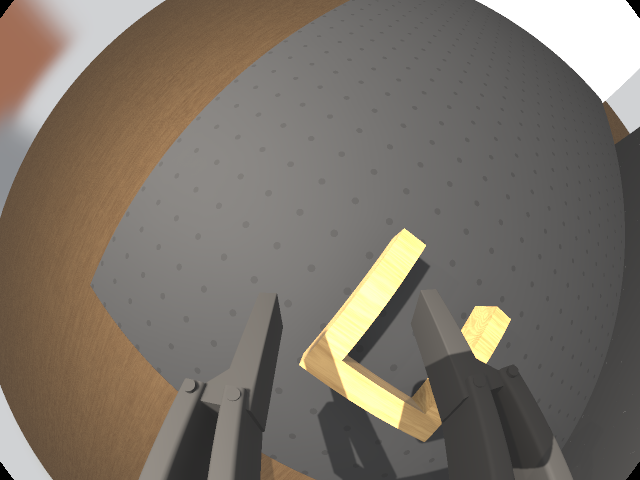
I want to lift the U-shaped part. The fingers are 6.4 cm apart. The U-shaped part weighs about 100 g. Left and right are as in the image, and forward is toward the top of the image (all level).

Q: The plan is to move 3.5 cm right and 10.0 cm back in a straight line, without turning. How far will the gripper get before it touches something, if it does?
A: All the way
